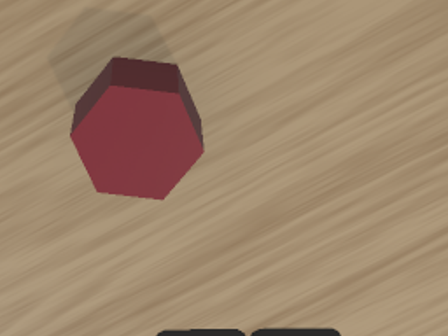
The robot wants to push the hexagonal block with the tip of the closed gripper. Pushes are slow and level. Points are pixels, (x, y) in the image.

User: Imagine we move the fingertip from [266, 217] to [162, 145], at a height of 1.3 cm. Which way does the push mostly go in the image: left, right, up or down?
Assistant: left

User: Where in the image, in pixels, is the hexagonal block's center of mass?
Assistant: [137, 127]

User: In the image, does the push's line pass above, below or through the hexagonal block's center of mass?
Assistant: Through it

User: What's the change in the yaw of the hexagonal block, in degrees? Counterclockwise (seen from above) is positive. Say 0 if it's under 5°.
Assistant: 0
